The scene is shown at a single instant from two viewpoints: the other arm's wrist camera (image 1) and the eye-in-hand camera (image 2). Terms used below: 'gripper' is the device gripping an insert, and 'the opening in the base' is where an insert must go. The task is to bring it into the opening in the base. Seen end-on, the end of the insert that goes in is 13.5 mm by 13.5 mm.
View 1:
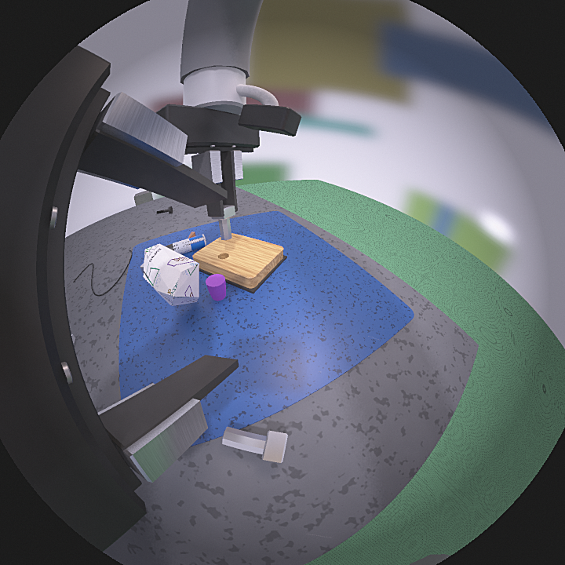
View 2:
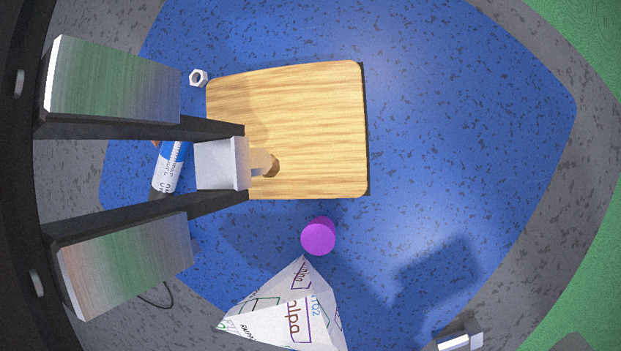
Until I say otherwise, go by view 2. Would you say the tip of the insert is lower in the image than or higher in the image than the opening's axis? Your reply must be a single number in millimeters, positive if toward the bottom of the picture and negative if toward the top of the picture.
-3.6
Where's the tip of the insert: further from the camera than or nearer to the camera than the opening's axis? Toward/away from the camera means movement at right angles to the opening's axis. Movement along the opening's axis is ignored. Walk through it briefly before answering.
View 2: tip at (260, 161), opening at (268, 165)
View 1: tip at (226, 238), opening at (223, 256)
Let g be the gap along the axis, d the offset away from view 2's camera, and s the offset downward in view 2
s ≈ -3.6 mm
In view 2 it looks 2.9 mm out along the axis: 0.35 g + 0.94 d + 0.03 s = 2.9
In view 1 it looks 21.0 mm out along the axis: 0.86 g + 0.27 d - 0.44 s = 21.0
Solving: g = 24.4 mm, d = -5.9 mm
=> nearer
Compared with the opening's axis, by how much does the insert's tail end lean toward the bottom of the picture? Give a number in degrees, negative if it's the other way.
-6
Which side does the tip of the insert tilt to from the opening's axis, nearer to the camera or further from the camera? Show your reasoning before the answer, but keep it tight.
If it were straight, the insert would be seen about 22° from end-on
It's seen about 28° from end-on
Its tail end leans 28 - 22 = 6° further from the camera, so its tip points nearer to the camera
=> nearer
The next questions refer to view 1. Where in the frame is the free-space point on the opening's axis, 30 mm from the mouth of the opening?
(220, 235)
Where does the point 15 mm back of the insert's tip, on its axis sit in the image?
(225, 227)
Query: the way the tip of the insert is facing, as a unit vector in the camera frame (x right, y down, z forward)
[0.02, 0.82, 0.57]
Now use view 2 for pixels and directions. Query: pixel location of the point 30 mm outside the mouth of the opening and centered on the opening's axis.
(249, 172)
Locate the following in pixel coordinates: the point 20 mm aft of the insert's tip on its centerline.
(240, 163)
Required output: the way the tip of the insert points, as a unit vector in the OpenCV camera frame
[0.28, -0.08, 0.96]
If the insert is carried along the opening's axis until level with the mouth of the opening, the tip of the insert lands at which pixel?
(275, 157)
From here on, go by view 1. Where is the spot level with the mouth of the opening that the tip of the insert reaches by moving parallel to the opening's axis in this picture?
(228, 255)
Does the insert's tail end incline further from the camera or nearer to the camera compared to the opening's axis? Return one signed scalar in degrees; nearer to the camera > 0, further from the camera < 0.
-7
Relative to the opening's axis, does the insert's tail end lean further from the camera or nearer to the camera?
further
